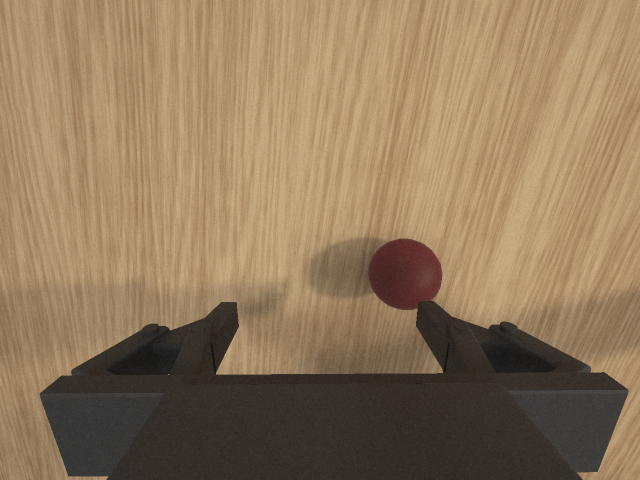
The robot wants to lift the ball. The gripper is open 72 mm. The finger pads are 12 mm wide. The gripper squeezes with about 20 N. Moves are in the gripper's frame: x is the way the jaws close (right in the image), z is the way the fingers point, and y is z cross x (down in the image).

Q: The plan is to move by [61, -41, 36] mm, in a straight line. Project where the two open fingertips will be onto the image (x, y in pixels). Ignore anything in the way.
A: [375, 200] and [522, 199]

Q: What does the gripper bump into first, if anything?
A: Nothing

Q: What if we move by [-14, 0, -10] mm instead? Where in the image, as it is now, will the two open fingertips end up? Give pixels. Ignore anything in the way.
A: [191, 329] and [387, 328]
